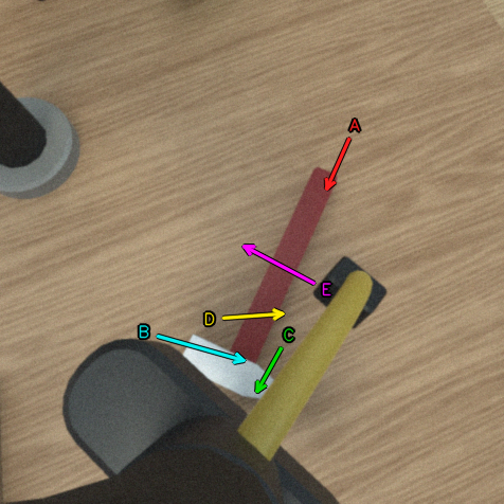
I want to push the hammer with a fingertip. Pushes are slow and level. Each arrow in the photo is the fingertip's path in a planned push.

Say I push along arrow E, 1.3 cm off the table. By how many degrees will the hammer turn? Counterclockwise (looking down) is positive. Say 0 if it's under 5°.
32
